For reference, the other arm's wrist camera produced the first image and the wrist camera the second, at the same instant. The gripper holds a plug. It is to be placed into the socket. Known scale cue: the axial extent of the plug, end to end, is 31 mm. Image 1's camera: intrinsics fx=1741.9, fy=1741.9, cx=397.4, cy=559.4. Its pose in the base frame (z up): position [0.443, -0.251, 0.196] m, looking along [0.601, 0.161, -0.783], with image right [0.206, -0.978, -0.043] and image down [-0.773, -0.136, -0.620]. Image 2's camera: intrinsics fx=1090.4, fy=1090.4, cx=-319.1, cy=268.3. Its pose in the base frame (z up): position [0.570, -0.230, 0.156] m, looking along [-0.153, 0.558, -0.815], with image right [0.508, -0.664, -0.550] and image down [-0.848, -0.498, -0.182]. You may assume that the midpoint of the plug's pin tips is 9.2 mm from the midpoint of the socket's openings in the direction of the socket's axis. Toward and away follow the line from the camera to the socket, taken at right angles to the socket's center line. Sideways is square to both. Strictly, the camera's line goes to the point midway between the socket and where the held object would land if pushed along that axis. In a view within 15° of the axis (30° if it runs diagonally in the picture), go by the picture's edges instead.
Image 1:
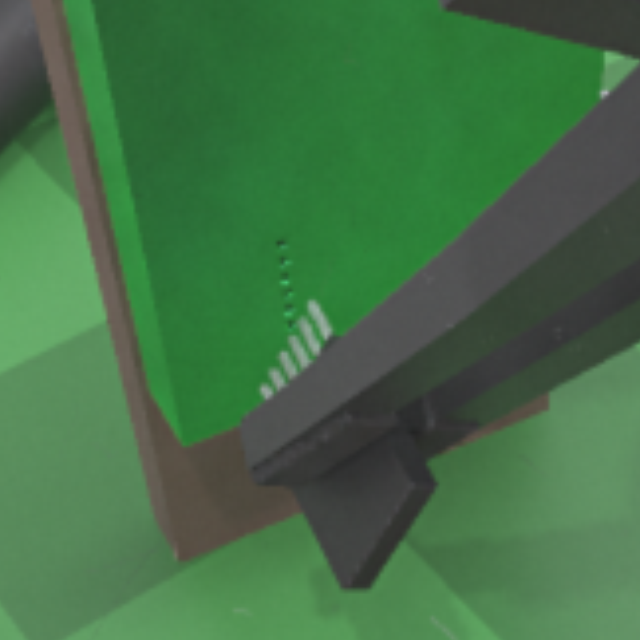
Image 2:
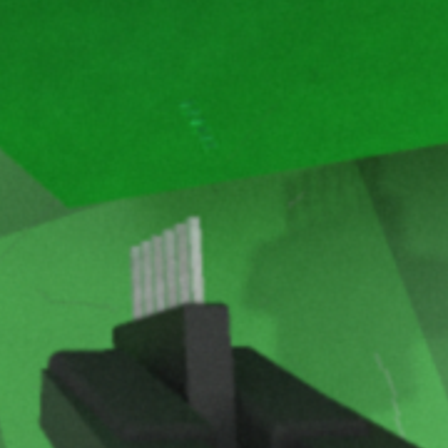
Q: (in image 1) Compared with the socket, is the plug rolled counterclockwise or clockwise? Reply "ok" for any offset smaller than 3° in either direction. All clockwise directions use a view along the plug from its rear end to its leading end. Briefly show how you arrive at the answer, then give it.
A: Across its leading end, its midline runs from [263, 389] to [312, 301]
Matched to the socket, that would run from [292, 386] to [282, 304]
So it's rolled about 31° clockwise
Answer: clockwise
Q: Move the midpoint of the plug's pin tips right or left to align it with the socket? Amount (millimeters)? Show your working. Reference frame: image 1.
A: Leading end at [287, 346], socket at [286, 285]
Gap along the axis ≈ 9.2 mm
Pushed straight in, it lands at [254, 298]
Its miss has a component of 33.7 px left
Scale that way ≈ 8.48 px/mm
Offset = 33.7 / 8.48 = 4.0 mm
Answer: 4.0 mm right
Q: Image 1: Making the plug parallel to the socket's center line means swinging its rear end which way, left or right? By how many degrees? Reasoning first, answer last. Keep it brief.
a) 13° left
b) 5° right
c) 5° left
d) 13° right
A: Leading end at [287, 346]
30 mm back along its center line: [387, 535]
If it were straight, that would be at [408, 522]
The difference has a component of 24.6 px left
At about 9.53 px/mm, that's 24.6 / 9.53 = 2.6 mm
Its rear end leans asin(2.6 / 30) = 5° that way, so its leading end points right
Answer: b
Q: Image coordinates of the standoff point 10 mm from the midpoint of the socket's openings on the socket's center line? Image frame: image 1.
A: [323, 337]
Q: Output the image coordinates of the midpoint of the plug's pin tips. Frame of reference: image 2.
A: [161, 233]
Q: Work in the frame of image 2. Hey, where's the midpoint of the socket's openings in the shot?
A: [199, 125]
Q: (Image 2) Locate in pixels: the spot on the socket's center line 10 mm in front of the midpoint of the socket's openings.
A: [214, 234]
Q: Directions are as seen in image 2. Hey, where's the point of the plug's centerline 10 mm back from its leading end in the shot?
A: [166, 346]
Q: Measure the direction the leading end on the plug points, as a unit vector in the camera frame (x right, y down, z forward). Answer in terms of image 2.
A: [0.03, -0.99, 0.17]
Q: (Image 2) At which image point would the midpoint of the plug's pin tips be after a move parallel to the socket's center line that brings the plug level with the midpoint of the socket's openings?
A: [148, 135]
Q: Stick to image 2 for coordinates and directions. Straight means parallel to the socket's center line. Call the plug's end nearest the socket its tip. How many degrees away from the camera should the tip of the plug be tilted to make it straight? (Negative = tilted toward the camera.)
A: 2°
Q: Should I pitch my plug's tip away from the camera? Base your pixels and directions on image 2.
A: Yes.
